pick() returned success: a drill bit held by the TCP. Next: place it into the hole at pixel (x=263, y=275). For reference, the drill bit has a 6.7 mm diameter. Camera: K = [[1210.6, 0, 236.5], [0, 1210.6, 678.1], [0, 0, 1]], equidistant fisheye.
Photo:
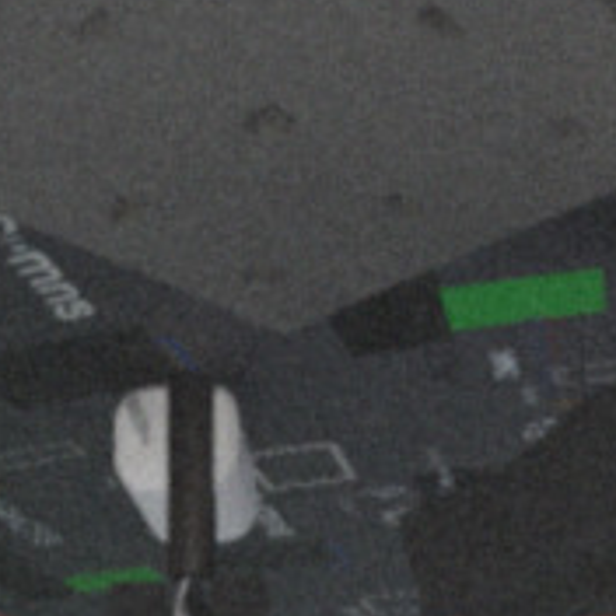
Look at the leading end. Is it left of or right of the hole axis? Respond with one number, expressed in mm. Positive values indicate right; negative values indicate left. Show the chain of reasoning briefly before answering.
Leading end at (191,377), hole at (263,275)
Gap along the axis ≈ 27.1 mm
Pushed straight in, it lands at (187,216)
Its miss has a component of 73.6 px left
Scale that way ≈ 6.44 px/mm
Offset = 73.6 / 6.44 = 11.4 mm
Answer: -11.4

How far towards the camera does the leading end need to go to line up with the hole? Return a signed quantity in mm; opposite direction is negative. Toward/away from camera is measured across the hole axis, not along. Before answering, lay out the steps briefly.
Leading end at (191,377), hole at (263,275)
Gap along the axis ≈ 27.1 mm
Pushed straight in, it lands at (187,216)
Its miss has a component of 61.6 px closer to the camera
Scale that way ≈ 3.32 px/mm
Offset = 61.6 / 3.32 = 18.6 mm
Answer: -18.6
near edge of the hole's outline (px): (263,264)
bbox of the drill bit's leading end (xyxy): [171, 369, 210, 385]
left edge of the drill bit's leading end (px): (172,377)
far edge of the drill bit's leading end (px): (191,385)
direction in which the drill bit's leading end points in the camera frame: [-0.01, -0.99, 0.17]
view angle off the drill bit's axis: 66°
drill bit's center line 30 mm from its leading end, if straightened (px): (196,582)
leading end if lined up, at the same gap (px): (271,426)
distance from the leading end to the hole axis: 21.8 mm
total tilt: 2°
